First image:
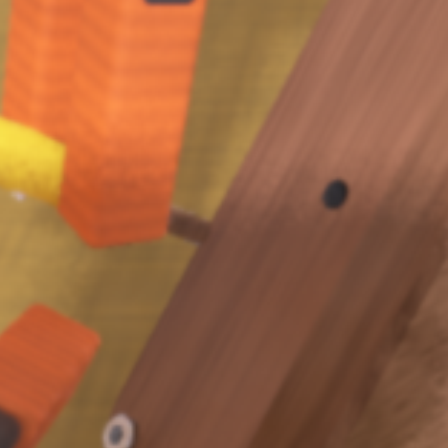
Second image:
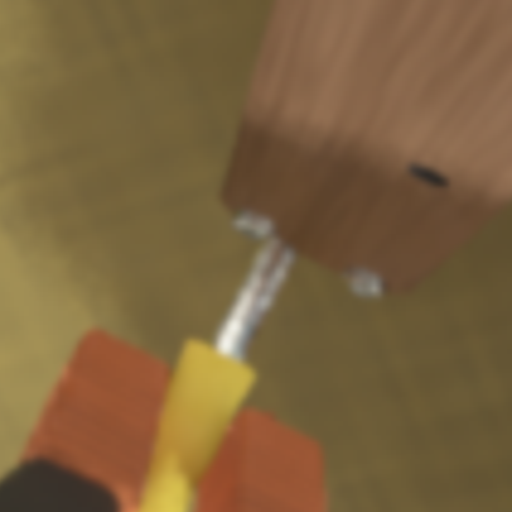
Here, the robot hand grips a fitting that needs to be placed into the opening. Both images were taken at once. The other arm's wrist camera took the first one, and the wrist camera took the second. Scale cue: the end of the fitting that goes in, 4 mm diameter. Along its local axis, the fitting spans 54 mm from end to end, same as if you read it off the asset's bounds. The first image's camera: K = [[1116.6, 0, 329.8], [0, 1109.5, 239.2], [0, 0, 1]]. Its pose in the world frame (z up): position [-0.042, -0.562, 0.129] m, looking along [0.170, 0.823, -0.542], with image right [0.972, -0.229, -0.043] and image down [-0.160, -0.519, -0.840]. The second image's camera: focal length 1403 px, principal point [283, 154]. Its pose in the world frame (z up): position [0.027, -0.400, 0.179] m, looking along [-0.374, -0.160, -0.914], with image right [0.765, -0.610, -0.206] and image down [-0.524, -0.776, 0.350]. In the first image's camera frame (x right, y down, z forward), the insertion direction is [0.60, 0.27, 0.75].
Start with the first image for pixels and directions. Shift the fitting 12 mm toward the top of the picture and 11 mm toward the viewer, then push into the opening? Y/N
Yes. It's already straight, so go ahead.
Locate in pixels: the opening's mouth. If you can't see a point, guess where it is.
[335, 194]
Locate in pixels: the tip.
[201, 231]
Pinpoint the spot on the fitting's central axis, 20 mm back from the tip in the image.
[89, 187]
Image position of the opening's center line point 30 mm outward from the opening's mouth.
[182, 117]
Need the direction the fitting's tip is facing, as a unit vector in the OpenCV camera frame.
[0.60, 0.27, 0.75]
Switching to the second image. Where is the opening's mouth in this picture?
[428, 175]
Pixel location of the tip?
[280, 245]
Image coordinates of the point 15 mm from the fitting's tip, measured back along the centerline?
[214, 371]
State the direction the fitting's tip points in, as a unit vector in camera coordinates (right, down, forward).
[0.44, -0.85, 0.30]
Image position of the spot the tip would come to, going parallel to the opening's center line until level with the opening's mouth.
[320, 166]
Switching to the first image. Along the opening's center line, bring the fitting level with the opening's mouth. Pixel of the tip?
[247, 250]
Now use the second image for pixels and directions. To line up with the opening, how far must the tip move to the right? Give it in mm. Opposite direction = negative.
10
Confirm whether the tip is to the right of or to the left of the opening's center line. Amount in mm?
10 mm left
